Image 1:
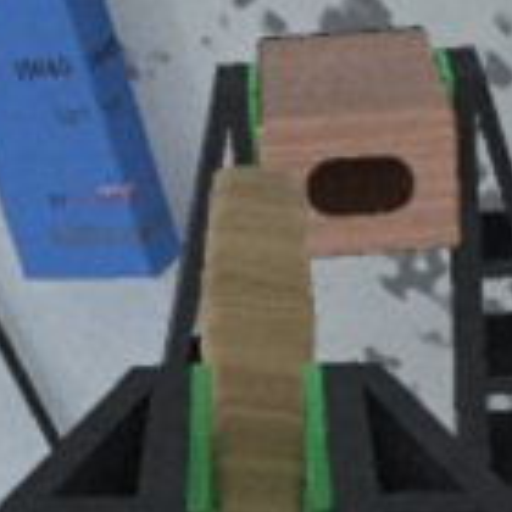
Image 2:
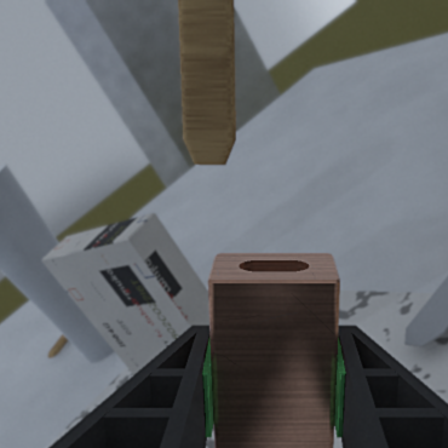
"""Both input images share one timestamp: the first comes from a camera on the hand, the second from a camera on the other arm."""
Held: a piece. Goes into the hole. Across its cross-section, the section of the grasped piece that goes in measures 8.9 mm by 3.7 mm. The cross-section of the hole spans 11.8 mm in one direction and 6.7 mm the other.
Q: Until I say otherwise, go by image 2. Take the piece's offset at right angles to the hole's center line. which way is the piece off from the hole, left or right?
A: left
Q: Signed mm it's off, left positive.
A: 10 mm
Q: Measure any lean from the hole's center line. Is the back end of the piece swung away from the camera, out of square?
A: Yes
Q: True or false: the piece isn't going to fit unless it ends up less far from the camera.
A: True
